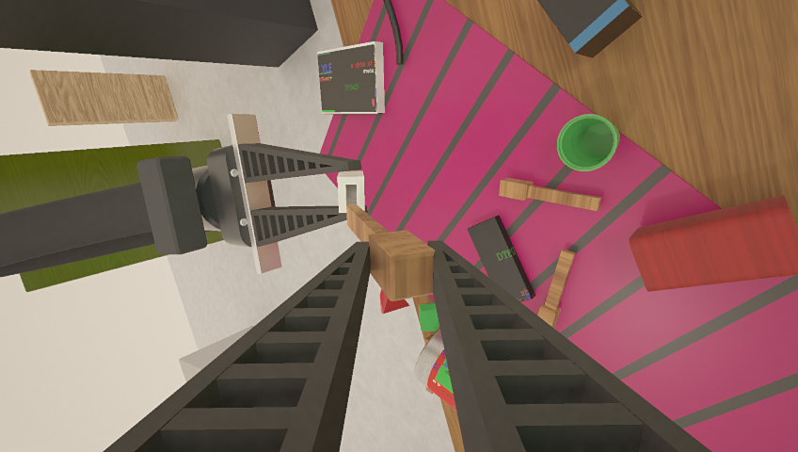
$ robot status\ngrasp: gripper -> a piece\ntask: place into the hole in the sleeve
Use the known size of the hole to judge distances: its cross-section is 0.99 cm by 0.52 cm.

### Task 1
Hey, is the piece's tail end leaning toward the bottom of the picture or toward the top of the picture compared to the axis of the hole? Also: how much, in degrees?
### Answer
Down, 1°
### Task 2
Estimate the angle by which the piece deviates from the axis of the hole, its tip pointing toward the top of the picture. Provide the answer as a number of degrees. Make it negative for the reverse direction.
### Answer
1
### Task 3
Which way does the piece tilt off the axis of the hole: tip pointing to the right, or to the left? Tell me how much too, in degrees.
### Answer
Left, 13°
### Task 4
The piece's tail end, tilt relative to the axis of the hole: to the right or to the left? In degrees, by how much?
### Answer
Right, 13°
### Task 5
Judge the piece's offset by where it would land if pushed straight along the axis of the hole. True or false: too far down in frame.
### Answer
True
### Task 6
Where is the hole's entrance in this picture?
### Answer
(351, 194)
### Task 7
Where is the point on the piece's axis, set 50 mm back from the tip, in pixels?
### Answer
(384, 247)
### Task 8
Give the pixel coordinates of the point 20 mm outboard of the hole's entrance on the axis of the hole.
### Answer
(351, 203)
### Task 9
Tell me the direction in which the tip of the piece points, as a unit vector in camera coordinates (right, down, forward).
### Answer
[-0.34, -0.27, 0.90]
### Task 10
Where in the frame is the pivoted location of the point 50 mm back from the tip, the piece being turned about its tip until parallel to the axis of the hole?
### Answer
(351, 248)
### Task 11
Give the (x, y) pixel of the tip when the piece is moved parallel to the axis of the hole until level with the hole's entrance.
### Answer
(351, 212)
